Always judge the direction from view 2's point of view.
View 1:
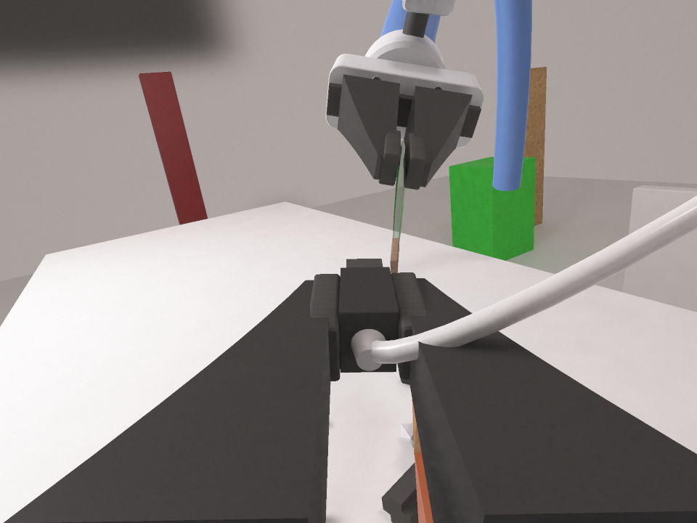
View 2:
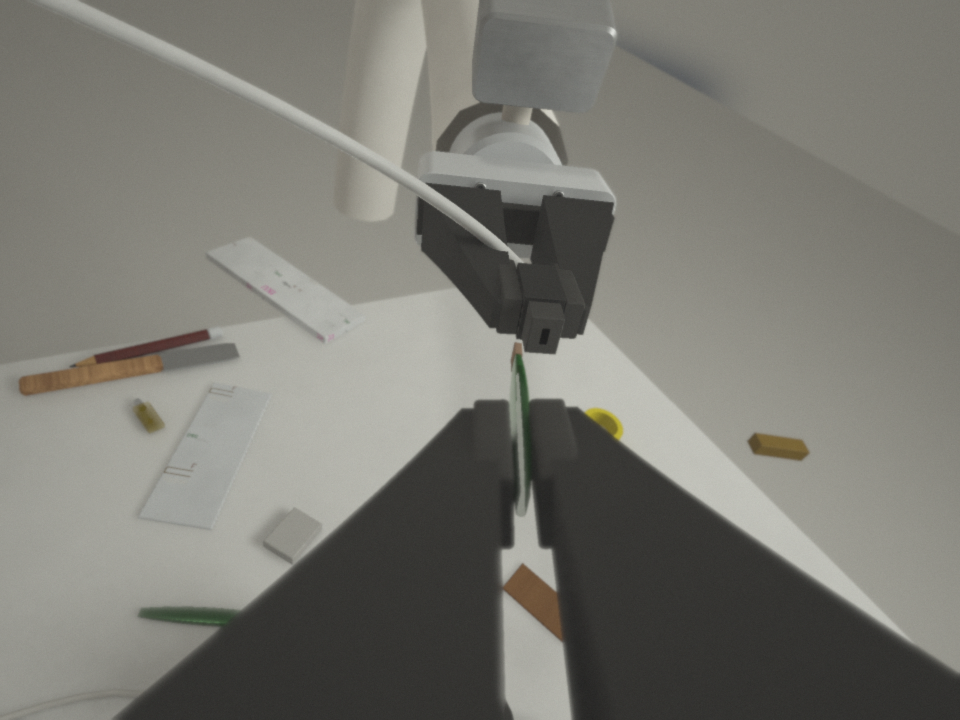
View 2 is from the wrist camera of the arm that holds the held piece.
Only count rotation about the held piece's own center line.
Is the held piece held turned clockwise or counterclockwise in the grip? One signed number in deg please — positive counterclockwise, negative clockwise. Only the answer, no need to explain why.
-12
